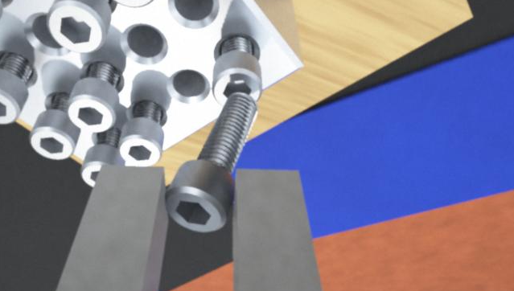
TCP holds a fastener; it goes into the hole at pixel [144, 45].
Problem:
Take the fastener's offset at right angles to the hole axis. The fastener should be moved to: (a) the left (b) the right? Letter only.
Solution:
a
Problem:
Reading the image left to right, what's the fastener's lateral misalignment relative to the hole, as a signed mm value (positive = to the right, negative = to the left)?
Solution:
+25.5 mm
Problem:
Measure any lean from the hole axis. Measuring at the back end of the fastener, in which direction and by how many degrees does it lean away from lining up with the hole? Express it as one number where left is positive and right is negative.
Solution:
+16°
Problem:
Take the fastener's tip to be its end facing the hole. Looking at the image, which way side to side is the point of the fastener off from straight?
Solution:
Right
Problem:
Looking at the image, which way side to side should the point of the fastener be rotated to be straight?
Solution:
Left
